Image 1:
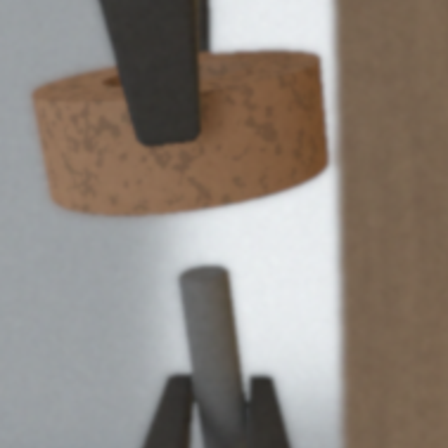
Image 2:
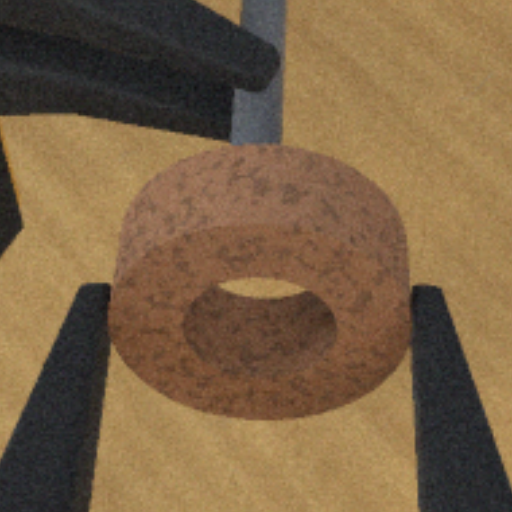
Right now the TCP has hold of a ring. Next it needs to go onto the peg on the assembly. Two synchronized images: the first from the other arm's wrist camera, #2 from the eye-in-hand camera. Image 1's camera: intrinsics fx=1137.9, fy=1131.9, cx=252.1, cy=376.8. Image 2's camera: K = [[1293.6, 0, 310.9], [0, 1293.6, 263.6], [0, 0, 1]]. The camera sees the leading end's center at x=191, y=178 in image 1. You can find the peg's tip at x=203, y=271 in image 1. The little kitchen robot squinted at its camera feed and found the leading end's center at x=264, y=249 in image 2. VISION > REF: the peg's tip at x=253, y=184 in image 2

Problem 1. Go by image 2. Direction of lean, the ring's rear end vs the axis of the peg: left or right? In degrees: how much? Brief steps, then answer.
Leading end at x=264, y=249
10 mm back along its center line: x=260, y=316
If it were straight, that would be at x=260, y=316
The difference has a component of 0.1 px left
At about 9.21 px/mm, that's 0.1 / 9.21 = 0.0 mm
Its rear end leans asin(0.0 / 10) = 0° that way
Answer: 0°
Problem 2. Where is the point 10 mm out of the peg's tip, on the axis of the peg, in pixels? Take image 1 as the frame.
x=192, y=188
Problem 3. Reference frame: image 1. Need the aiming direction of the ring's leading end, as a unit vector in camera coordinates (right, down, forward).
[0.11, 0.92, 0.39]
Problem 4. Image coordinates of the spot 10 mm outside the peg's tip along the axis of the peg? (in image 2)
x=250, y=244
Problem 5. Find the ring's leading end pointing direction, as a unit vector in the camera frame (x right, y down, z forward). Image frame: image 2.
[0.01, -0.73, 0.68]
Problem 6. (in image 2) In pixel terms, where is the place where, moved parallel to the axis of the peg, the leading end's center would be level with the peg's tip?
x=267, y=183
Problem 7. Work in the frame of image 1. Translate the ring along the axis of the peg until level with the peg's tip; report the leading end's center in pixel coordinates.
x=203, y=267
